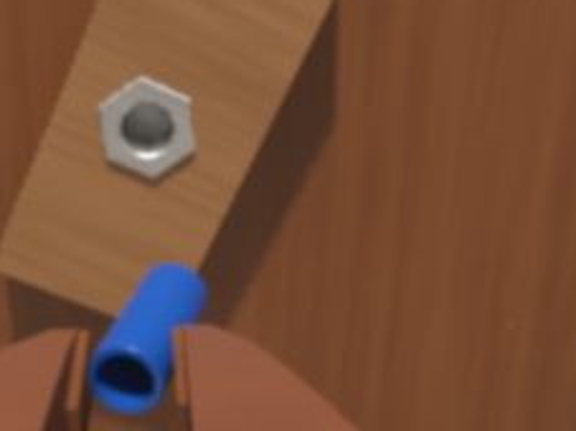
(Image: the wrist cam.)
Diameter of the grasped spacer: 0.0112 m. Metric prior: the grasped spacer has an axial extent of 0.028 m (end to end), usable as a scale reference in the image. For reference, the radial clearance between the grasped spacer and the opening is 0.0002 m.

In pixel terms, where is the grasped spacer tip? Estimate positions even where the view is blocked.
(173, 294)
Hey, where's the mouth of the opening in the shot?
(147, 129)
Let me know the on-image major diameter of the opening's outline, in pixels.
54 px
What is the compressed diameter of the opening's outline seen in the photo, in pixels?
51 px
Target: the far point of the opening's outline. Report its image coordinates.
(148, 155)
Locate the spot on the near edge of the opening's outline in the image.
(146, 103)
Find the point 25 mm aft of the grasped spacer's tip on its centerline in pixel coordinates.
(131, 370)
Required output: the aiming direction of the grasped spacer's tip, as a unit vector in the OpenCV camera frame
[0.15, -0.48, 0.86]
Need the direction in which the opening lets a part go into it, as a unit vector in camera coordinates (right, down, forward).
[-0.12, -0.48, 0.87]
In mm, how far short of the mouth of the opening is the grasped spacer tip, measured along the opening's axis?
67.3 mm
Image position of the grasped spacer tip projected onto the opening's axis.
(146, 251)
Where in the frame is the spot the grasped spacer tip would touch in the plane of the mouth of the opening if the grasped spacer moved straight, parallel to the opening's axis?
(167, 163)
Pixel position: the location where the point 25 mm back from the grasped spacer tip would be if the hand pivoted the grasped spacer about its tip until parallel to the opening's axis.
(177, 371)
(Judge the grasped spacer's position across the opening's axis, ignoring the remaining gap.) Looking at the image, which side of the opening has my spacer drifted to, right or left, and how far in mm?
Right, 4.2 mm
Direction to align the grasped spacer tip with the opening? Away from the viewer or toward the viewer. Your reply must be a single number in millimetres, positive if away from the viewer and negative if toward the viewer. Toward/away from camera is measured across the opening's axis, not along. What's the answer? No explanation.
-7.8
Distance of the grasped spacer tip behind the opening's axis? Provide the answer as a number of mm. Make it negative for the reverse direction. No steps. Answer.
7.8
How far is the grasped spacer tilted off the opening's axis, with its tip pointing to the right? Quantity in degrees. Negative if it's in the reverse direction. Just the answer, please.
15.1
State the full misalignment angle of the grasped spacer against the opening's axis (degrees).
15.1°
